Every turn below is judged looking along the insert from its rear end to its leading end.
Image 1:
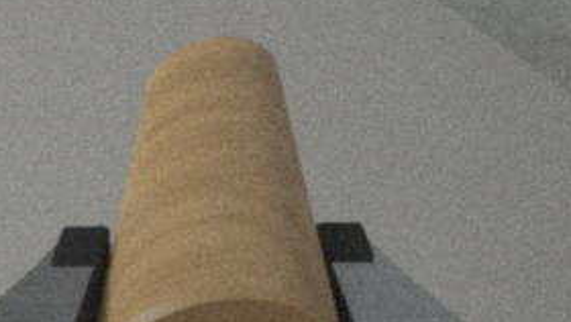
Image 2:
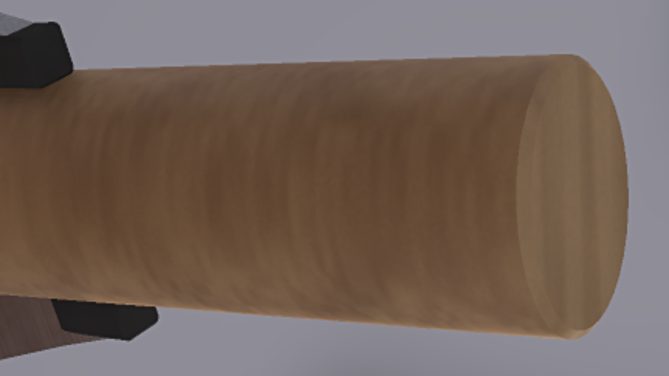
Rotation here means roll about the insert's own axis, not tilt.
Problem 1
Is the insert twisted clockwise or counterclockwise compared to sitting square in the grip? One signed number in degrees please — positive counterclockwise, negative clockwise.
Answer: 20
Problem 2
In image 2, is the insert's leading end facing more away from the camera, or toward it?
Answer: toward
